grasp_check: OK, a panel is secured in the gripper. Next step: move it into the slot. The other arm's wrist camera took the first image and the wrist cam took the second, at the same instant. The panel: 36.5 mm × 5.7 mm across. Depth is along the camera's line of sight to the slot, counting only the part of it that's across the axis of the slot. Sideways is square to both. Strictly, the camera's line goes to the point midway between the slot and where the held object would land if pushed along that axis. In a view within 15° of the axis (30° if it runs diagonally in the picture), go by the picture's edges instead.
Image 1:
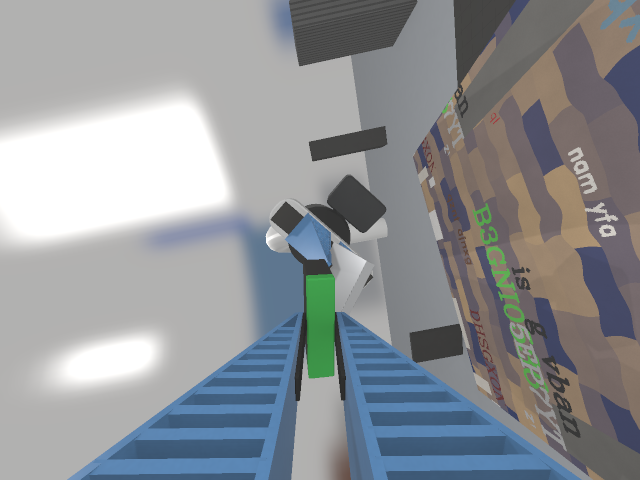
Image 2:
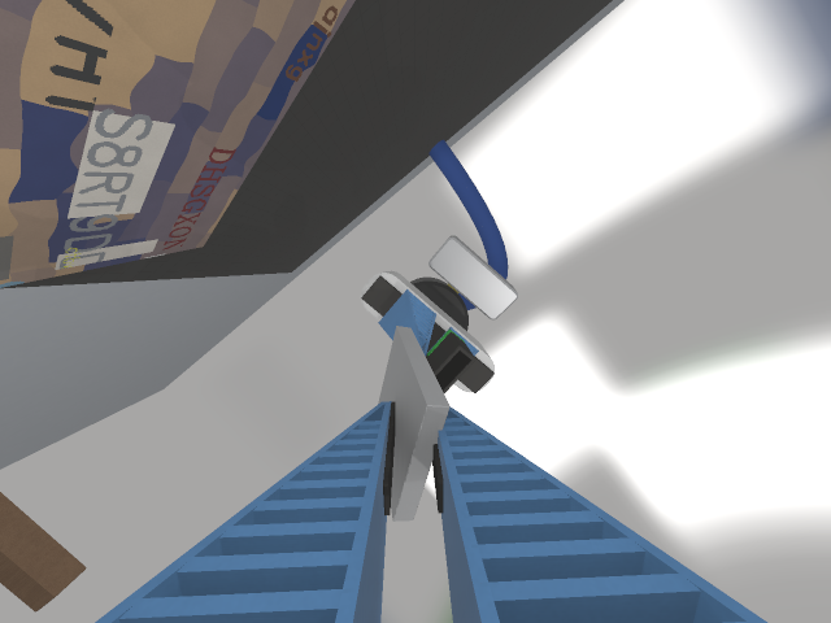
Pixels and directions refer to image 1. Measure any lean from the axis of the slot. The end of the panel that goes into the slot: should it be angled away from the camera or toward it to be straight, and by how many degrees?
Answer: Toward the camera, 5°
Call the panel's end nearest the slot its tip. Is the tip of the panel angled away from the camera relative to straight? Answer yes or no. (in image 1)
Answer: yes
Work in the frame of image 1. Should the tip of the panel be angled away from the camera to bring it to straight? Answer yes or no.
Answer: no
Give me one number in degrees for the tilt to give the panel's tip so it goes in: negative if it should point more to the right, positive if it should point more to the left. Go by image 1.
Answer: +10°
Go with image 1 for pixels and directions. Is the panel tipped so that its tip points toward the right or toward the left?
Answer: Its tip points toward the right.
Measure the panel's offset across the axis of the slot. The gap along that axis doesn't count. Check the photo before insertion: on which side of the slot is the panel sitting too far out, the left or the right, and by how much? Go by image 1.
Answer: The right, 19.8 mm
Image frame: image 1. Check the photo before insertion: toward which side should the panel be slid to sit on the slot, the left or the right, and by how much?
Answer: The left, 19.8 mm
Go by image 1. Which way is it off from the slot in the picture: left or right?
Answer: Right
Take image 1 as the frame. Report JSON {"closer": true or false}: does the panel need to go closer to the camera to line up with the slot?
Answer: {"closer": true}
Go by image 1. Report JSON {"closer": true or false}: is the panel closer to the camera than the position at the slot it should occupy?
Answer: {"closer": false}
